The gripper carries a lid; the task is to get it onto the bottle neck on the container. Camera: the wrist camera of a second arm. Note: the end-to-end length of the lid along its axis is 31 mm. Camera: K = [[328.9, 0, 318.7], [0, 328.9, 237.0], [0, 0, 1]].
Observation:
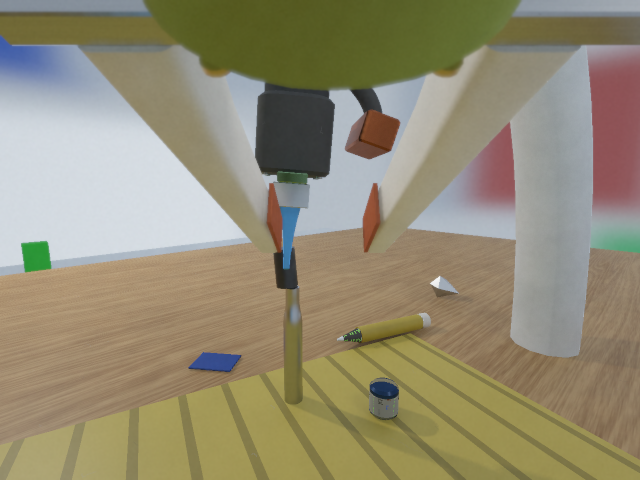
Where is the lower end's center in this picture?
[287, 285]
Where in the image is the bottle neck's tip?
[292, 286]
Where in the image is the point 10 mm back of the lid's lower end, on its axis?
[286, 273]
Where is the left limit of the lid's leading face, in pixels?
[276, 287]
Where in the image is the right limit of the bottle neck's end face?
[299, 286]
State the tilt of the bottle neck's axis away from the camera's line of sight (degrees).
73 deg
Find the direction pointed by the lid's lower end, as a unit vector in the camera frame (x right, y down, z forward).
[0.08, 0.99, 0.12]
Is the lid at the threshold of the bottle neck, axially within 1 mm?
Yes
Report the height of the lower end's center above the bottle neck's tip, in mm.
1.0 mm
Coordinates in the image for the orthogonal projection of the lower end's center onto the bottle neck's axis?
[292, 285]
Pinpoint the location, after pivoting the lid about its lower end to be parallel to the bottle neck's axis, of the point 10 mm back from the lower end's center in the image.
[287, 274]
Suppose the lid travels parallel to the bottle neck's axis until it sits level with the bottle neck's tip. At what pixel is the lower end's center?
[287, 287]
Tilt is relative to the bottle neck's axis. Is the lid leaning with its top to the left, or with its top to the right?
Top to the left
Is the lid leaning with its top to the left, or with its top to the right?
Top to the left
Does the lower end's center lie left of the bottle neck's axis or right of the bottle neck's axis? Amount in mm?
Left, 4.1 mm
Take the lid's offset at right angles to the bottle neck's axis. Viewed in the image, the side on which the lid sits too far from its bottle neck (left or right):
Left
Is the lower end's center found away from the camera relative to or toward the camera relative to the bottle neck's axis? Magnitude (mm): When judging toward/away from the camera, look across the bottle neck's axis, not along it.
Unclear from this view: probably between 3.0 mm toward and 9.0 mm away. I'd look again from closer, or from another side.
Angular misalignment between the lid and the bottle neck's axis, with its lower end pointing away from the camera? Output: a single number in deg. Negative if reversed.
-3
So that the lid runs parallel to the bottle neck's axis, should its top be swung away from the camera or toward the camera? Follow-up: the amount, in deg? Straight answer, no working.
Toward, 3 deg
